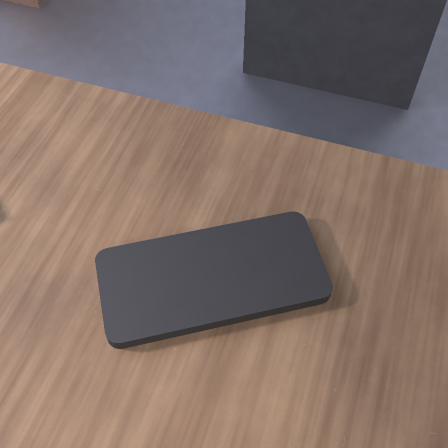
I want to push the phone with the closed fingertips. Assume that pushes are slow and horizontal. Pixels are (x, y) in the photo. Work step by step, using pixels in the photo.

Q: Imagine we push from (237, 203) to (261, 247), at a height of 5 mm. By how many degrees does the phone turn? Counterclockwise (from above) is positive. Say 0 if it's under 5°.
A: Center of mass: (212, 275)
Looking along the push, its line passes 41 mm left of the center of mass.
Pushing on the left turns it clockwise.
Answer: -21
